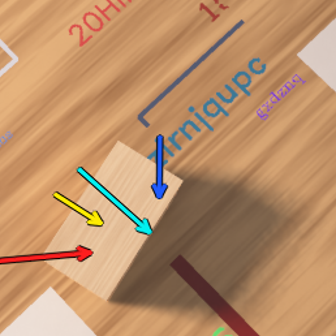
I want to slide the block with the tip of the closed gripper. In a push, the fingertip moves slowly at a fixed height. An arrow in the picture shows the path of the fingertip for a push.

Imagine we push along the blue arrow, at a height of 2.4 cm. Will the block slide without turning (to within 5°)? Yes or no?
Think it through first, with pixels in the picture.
The push goes from [160, 137] to [159, 196].
In the picture, it goes mostly down.
The center of mass is at [112, 226].
The push's line passes right of the center of mass.
Pushing down, right of the center of mass, turns it clockwise.
Answer: No
